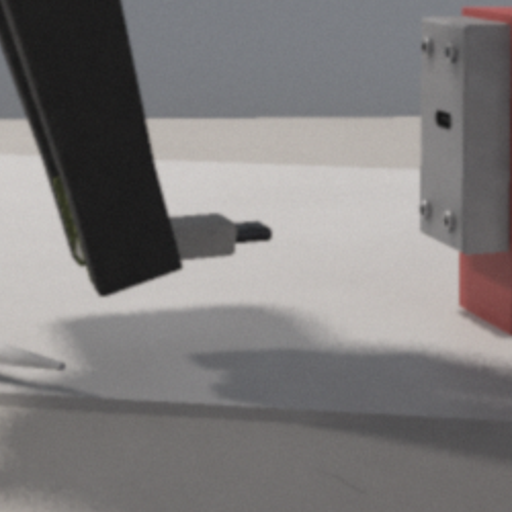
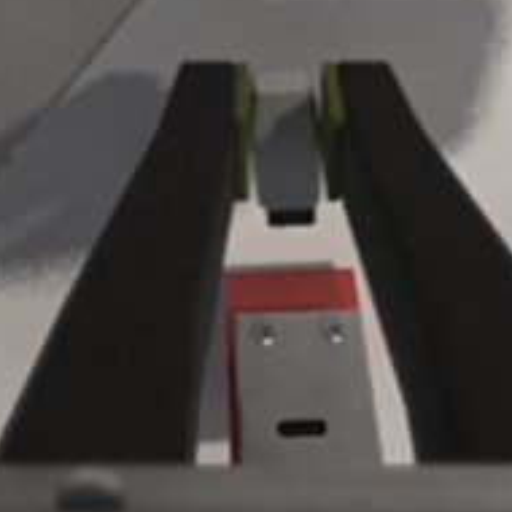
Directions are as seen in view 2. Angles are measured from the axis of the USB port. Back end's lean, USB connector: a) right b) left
b
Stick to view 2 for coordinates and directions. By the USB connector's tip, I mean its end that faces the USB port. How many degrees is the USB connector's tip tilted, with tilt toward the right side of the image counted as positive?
5°
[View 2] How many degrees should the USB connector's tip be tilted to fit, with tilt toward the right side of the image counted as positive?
-5°
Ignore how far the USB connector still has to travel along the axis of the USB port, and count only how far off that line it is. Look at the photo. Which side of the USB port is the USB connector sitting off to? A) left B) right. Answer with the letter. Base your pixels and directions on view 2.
A
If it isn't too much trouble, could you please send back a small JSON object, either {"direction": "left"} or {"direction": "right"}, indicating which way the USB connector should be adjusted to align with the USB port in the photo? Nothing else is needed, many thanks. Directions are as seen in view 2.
{"direction": "right"}
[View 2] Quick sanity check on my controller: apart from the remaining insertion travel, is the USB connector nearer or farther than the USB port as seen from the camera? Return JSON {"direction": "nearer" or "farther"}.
{"direction": "farther"}
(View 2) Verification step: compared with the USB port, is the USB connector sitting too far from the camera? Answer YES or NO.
YES
